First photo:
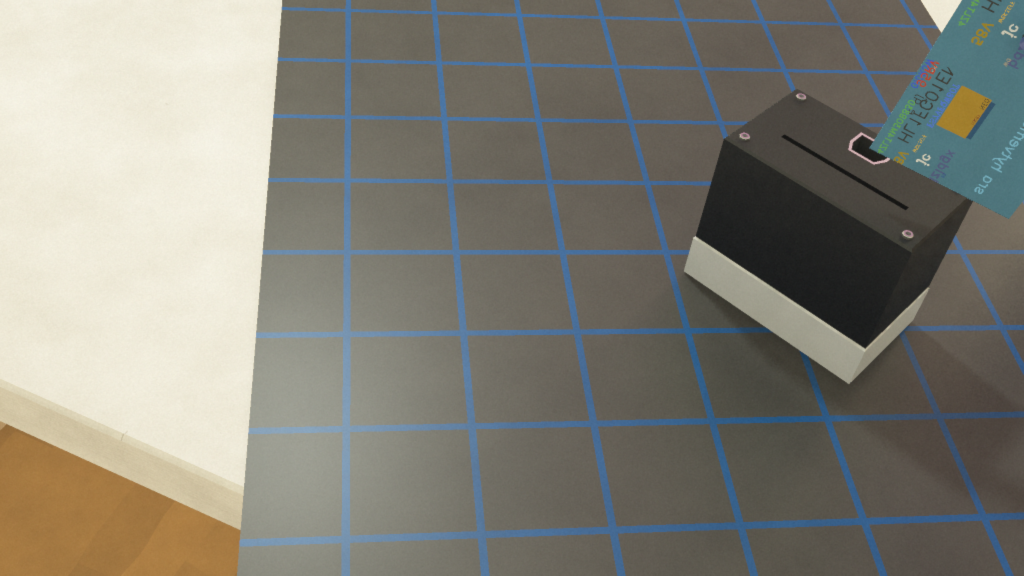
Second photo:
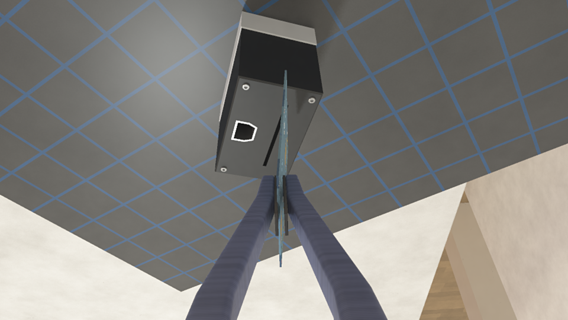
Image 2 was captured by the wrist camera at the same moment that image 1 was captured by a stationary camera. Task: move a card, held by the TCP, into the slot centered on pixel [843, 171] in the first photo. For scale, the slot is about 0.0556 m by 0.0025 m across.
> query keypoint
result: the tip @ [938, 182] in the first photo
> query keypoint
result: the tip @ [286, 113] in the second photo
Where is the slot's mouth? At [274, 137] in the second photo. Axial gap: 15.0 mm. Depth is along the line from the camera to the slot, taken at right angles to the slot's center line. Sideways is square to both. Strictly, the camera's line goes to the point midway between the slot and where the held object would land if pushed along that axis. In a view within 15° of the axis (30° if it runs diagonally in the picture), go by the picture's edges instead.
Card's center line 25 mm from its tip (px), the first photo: [976, 129]
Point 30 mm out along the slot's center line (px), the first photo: [868, 107]
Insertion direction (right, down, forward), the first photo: [-0.09, 0.69, 0.72]
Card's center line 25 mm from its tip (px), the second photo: [284, 139]
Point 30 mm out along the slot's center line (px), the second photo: [275, 172]
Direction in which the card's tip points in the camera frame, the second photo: [0.04, -0.62, 0.78]
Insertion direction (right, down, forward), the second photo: [-0.03, -0.73, 0.69]
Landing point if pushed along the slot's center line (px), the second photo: [285, 97]
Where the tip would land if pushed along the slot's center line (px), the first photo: [923, 213]
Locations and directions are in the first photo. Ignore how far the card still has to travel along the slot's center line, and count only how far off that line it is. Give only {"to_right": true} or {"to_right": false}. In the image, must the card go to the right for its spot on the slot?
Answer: {"to_right": false}
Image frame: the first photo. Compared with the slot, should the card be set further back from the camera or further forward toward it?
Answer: Further back
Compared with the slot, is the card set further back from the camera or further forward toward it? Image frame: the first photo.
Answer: Further forward
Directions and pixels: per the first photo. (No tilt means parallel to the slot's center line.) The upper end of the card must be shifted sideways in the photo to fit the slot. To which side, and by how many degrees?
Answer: Left, 8°
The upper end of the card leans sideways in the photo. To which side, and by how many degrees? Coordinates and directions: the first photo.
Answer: Right, 8°
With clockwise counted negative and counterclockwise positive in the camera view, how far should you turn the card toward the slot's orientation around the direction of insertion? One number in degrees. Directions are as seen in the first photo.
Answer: -17°
